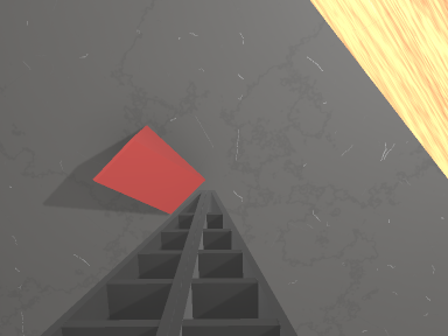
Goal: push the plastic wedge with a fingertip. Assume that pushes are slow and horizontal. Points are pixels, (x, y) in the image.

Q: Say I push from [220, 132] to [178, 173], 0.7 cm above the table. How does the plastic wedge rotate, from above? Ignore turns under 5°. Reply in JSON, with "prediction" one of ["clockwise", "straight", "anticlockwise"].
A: {"prediction": "clockwise"}
